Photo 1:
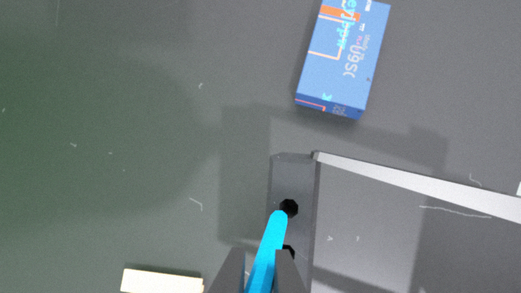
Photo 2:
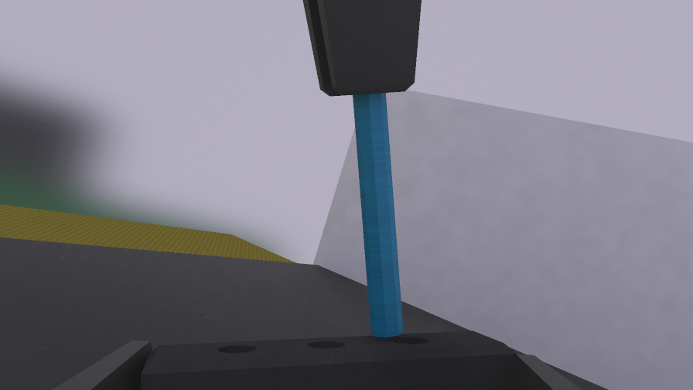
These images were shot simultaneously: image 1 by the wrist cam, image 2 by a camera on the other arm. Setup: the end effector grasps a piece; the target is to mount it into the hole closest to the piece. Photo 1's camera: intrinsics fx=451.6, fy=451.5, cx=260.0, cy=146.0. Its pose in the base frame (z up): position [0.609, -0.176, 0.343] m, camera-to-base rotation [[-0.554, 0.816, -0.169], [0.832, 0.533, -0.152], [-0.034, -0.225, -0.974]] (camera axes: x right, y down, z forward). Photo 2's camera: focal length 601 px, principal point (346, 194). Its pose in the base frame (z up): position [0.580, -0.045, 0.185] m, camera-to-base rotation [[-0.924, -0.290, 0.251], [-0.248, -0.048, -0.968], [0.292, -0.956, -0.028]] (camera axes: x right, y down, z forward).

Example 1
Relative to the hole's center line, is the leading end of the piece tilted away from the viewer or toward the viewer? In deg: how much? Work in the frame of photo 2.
away, 6°
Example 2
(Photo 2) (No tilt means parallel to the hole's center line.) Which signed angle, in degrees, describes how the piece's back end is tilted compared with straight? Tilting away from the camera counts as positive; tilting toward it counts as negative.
-6°
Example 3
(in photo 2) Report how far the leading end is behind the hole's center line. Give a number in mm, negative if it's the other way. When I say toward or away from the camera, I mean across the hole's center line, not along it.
2.0
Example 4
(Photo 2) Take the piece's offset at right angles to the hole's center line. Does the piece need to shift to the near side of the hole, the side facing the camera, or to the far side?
near
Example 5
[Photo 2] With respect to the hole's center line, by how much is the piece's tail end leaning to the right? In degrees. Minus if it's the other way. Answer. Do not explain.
-4
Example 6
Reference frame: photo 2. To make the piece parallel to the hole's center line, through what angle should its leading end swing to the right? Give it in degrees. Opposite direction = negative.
-4
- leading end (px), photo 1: (279, 218)
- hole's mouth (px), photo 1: (288, 208)
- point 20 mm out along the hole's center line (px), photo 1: (281, 217)
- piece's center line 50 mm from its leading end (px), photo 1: (265, 266)
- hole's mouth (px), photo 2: (410, 340)
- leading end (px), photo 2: (387, 332)
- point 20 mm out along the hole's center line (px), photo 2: (409, 251)
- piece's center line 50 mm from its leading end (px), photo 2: (370, 113)
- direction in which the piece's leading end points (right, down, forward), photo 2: [0.08, 1.00, 0.06]
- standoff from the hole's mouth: 1.3 mm
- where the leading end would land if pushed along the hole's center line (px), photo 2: (387, 338)
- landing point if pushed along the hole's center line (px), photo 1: (279, 217)
